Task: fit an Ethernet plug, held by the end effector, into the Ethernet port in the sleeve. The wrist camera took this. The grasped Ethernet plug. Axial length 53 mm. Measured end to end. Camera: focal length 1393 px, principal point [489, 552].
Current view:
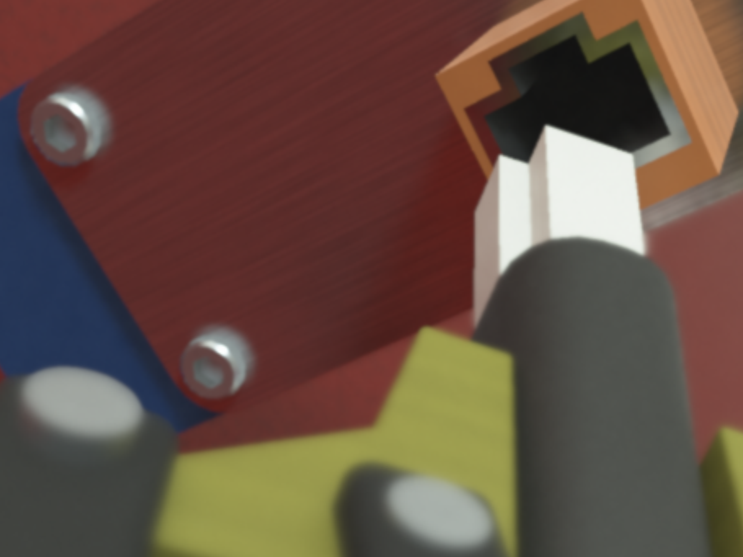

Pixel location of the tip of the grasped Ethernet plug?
[557, 204]
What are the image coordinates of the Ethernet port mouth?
[576, 125]
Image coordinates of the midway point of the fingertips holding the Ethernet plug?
[578, 474]
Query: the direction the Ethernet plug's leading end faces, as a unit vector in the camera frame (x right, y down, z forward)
[0.00, -0.74, 0.67]
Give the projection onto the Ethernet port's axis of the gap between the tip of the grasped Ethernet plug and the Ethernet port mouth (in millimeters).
4.4 mm
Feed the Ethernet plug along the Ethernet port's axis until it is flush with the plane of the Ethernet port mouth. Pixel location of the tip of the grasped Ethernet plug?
[568, 187]
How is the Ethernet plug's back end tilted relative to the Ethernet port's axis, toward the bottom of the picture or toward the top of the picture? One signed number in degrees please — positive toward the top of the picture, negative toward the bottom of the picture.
-17
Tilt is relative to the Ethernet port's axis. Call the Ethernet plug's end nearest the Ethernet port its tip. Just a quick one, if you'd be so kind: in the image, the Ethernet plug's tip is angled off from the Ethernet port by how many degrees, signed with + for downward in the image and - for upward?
-17°
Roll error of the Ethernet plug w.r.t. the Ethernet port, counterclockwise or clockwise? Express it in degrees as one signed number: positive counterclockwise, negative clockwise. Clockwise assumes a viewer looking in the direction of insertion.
40
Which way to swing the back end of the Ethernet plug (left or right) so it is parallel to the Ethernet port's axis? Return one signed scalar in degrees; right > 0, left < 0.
-12
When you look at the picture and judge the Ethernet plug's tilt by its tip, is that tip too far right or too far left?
The tip is too far left.
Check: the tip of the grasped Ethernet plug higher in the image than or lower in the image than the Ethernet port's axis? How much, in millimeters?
Lower, 4.7 mm
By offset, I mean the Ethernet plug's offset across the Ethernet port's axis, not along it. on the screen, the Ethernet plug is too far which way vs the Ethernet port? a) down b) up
a
